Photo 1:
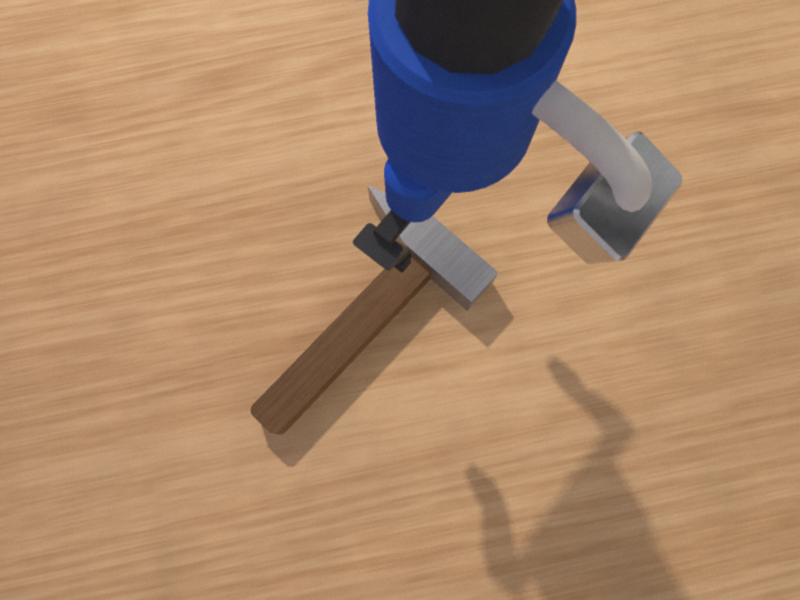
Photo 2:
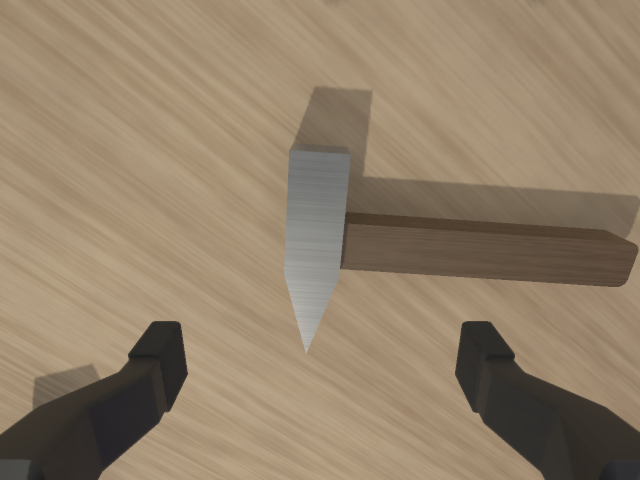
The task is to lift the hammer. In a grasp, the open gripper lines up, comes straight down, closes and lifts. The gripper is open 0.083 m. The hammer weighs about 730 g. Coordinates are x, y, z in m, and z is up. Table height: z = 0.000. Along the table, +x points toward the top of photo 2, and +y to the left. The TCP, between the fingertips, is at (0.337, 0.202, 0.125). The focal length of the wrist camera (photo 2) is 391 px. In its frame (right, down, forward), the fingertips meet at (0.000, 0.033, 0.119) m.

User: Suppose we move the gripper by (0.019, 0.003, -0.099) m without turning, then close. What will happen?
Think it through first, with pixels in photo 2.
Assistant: Open fingertips: (236, 203) and (393, 203)
Their height above the table: 0.026 m
Way in: clear.
The fingers overlap it by 0.005 m from their tips.
Width at the pads: 0.031 m
Once gripped, the pads press on it head-on.
Weight: about 730 g
Center of mass: (328, 234), 0.022 m horizontally from the middle of where it's gripped
The pads can hold that.
Answer: It's held firmly, and lifts cleanly.
